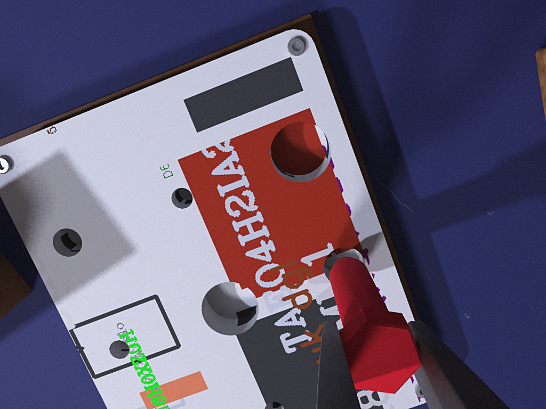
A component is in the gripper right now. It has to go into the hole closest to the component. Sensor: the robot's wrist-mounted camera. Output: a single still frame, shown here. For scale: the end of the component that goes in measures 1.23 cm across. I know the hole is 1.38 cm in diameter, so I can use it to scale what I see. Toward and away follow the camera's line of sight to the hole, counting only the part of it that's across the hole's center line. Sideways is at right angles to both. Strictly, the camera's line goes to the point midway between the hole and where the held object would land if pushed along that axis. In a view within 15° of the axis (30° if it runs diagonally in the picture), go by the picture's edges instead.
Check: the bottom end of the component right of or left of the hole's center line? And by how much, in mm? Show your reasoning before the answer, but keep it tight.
Tip at x=346, y=268, hole at x=344, y=266
Gap along the axis ≈ 4.0 mm
Pushed straight in, it lands at x=344, y=264
Its miss has a component of 0.8 px right
Scale that way ≈ 3.04 px/mm
Offset = 0.8 / 3.04 = 0.3 mm
Answer: right, 0.3 mm
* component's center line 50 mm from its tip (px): x=372, y=337
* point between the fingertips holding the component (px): x=370, y=337
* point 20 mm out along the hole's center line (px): x=352, y=288
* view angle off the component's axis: 20°
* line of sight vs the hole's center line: 20°
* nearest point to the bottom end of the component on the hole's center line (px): x=346, y=270
